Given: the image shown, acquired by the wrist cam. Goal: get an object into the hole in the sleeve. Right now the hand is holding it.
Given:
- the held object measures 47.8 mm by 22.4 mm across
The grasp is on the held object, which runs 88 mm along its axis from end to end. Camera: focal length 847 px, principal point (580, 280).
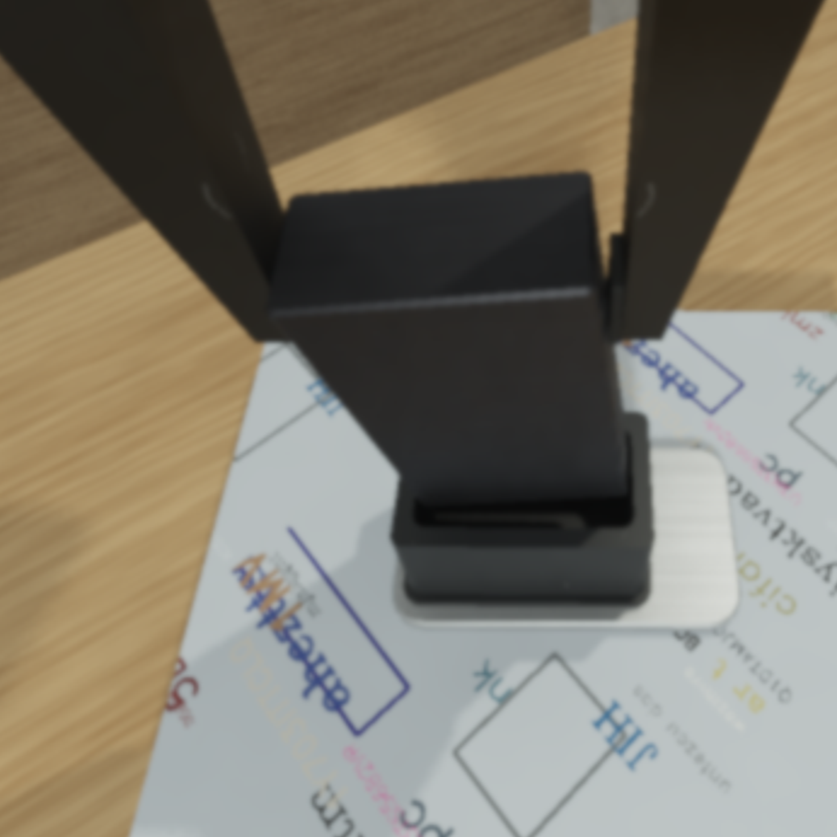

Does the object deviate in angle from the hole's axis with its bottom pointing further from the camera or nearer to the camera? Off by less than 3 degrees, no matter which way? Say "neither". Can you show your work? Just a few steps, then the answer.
Bottom at (524, 455)
50 mm back along its center line: (482, 357)
If it were straight, that would be at (513, 335)
The difference has a component of 17.6 px nearer to the camera
At about 4.47 px/mm, that's 17.6 / 4.47 = 3.9 mm
Its back end leans asin(3.9 / 50) = 4° that way, so its bottom points further from the camera
Final answer: Further
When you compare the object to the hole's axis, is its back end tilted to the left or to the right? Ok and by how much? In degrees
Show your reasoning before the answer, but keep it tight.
Bottom at (524, 455)
50 mm back along its center line: (482, 357)
If it were straight, that would be at (513, 335)
The difference has a component of 32.7 px to the left
At about 5.39 px/mm, that's 32.7 / 5.39 = 6.1 mm
Its back end leans asin(6.1 / 50) = 7° that way, so its bottom points to the right
Final answer: Left, 7 degrees
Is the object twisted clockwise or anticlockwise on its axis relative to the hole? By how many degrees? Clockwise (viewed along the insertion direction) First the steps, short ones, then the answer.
Across its bottom, its midline runs from (427, 460) to (623, 449)
Matched to the hole, that would run from (427, 458) to (623, 451)
So it's rolled about 1° anticlockwise
Final answer: Anticlockwise, 1 degree
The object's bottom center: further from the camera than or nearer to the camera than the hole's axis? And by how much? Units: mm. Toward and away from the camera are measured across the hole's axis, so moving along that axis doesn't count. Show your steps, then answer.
Bottom at (524, 455), hole at (525, 475)
Gap along the axis ≈ 5.5 mm
Pushed straight in, it lands at (525, 465)
Its miss has a component of 10.2 px further from the camera
Scale that way ≈ 3.87 px/mm
Offset = 10.2 / 3.87 = 2.6 mm
Final answer: Further, 2.6 mm
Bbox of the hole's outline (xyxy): [410, 426, 635, 528]
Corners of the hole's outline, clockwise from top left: (423, 426), (631, 427), (635, 528), (410, 527)
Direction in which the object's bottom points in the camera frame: [0.10, 0.53, 0.84]
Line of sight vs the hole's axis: 25 degrees
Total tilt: 8 degrees
